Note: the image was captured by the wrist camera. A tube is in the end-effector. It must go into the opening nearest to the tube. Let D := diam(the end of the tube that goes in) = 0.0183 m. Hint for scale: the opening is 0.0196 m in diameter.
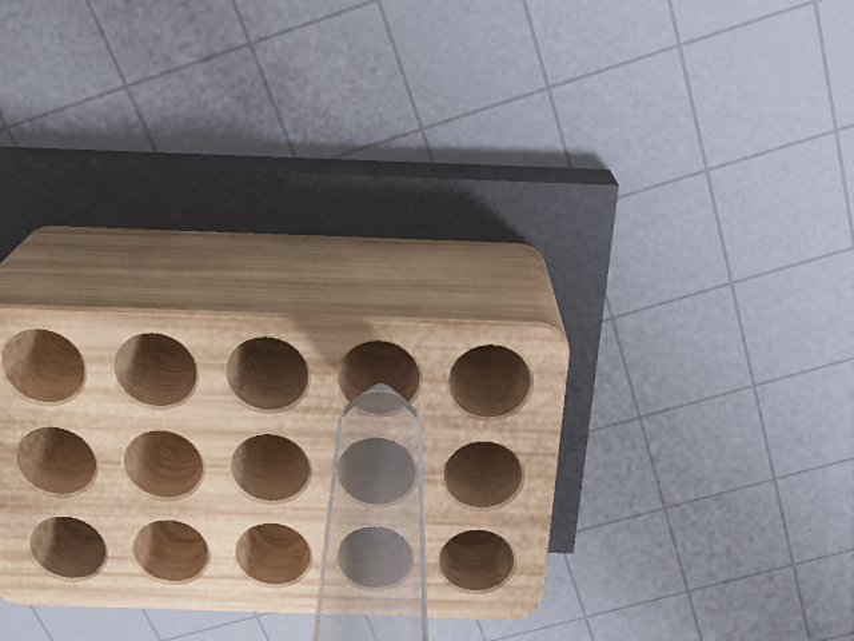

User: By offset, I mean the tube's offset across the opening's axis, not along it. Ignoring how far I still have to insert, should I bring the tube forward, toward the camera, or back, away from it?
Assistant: I should bring it back.
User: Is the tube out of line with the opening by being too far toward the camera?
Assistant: Yes
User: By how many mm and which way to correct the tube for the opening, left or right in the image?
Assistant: 0.9 mm left
